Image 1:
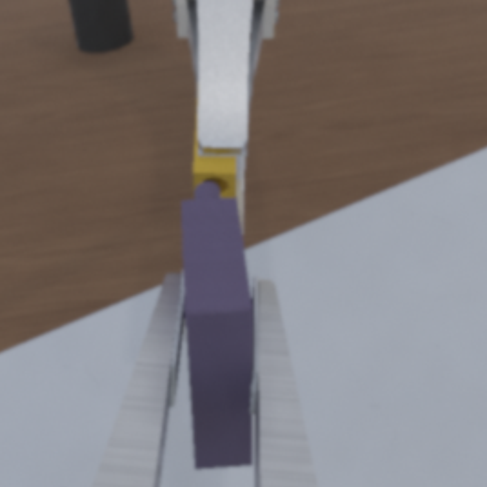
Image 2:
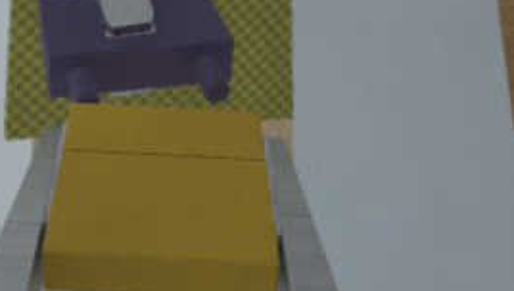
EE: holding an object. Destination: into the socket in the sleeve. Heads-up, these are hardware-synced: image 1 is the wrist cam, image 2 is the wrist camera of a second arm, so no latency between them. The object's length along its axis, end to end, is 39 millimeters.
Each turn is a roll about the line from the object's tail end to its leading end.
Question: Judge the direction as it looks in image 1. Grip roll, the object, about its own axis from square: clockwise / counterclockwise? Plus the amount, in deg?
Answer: counterclockwise, 4.0 degrees

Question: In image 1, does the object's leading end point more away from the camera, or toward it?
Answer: away

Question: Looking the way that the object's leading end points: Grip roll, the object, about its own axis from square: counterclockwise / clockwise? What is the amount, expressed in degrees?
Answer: counterclockwise, 4.0 degrees

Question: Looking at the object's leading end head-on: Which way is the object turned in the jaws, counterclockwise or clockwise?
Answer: clockwise

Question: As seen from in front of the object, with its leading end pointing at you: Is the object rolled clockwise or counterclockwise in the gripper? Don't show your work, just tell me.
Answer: clockwise
